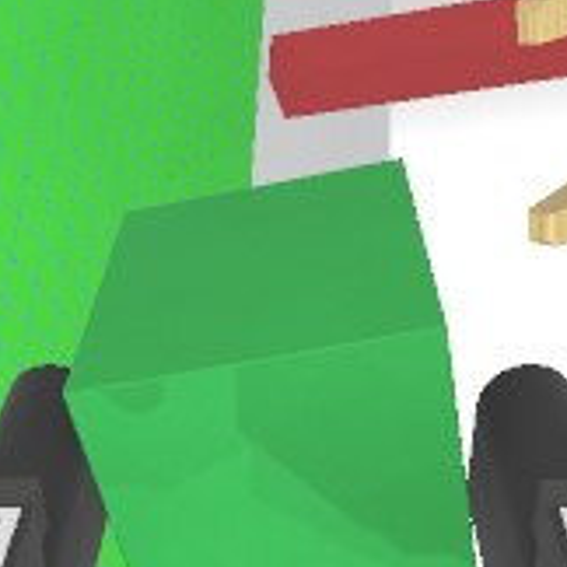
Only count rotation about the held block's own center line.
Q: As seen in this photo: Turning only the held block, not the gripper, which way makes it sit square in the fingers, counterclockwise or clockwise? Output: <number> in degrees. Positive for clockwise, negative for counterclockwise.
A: 11
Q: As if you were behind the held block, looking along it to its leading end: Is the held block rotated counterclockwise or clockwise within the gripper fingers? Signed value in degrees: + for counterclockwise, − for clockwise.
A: 11
